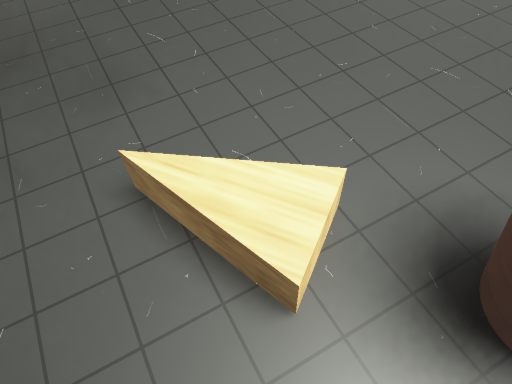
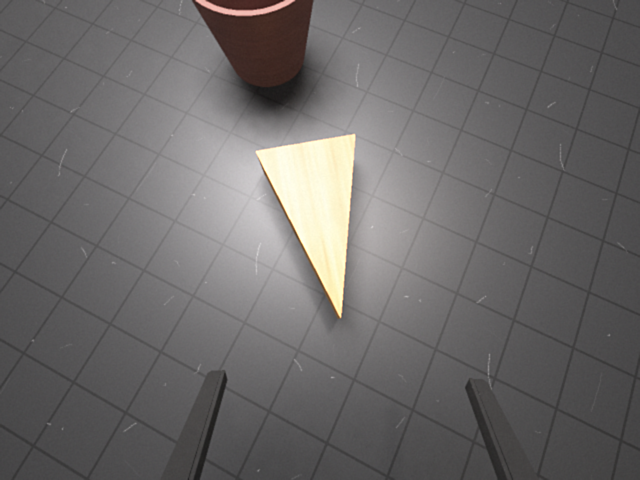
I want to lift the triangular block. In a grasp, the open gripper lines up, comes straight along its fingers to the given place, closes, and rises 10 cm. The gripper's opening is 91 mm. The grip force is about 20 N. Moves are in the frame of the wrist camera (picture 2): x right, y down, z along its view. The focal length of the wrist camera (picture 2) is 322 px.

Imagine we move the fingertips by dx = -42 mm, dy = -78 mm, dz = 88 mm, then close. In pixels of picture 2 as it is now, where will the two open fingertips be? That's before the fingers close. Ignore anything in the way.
(202, 199) and (341, 203)

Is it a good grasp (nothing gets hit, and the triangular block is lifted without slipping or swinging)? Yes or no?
No
